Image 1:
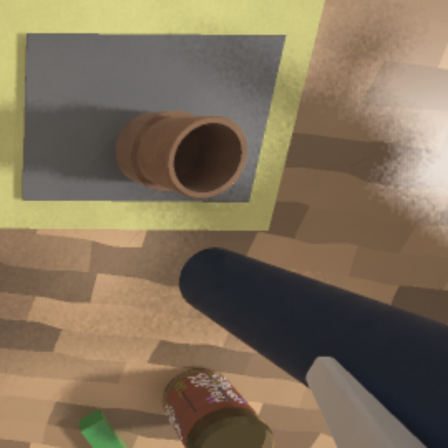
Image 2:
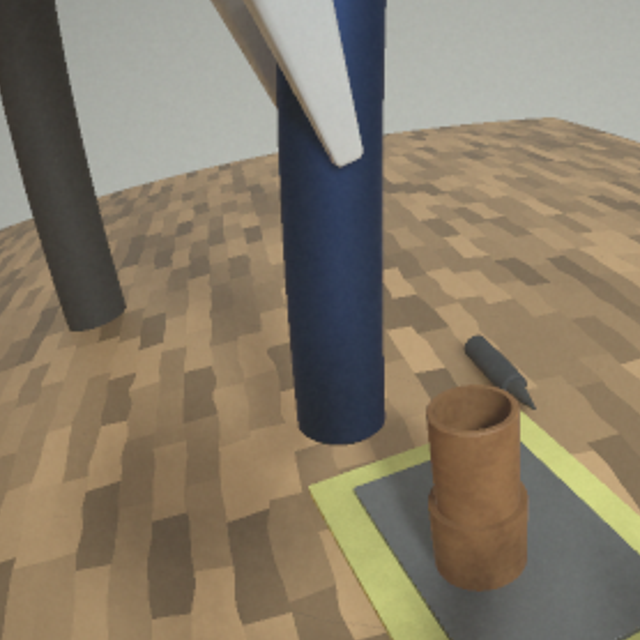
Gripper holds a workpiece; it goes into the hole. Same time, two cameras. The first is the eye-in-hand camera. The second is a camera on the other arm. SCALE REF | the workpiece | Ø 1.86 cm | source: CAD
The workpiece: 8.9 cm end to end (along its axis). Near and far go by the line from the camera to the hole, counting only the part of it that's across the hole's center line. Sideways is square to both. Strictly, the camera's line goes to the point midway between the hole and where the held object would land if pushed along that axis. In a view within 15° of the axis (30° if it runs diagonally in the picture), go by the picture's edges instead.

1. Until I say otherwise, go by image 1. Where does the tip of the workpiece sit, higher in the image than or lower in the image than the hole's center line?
Lower
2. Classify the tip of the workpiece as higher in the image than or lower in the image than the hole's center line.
Lower
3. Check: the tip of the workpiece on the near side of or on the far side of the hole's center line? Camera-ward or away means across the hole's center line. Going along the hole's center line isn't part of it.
Far side
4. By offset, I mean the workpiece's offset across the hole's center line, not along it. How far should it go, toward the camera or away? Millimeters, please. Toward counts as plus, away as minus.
+15 mm
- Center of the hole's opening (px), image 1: (207, 158)
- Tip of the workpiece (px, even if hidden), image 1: (209, 278)
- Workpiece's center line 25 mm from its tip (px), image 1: (262, 305)
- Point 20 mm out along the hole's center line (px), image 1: (246, 165)
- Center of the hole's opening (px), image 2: (472, 407)
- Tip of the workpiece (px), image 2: (341, 424)
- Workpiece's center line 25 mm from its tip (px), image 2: (335, 314)
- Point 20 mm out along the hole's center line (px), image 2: (468, 332)
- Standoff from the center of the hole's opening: 9 mm
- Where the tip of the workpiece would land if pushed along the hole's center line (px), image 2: (348, 457)
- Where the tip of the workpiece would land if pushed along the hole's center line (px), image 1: (196, 268)
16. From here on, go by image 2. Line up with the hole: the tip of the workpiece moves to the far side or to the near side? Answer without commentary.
Far side
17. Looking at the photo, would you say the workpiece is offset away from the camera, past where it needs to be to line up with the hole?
No
